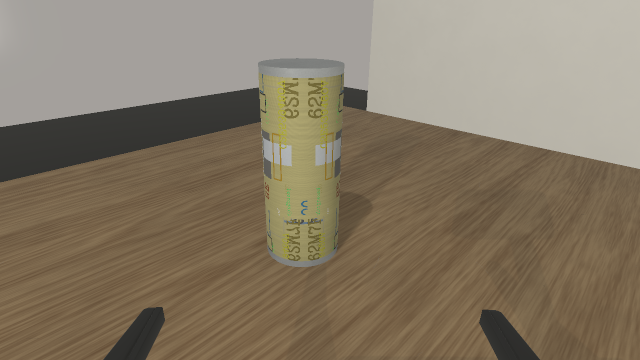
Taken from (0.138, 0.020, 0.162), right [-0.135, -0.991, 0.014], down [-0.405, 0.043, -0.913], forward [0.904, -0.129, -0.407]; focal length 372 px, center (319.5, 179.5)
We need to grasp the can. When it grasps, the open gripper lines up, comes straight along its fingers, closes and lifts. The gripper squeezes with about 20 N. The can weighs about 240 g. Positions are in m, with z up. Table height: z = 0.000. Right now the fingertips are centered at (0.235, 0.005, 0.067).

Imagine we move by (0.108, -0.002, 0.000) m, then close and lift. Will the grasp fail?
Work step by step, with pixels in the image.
Open fingertips: (210, 183) and (390, 185)
Their height above the table: 0.067 m
Way in: clear.
Between the pads: nothing. They close 0.007 m short of it.
Answer: Yes
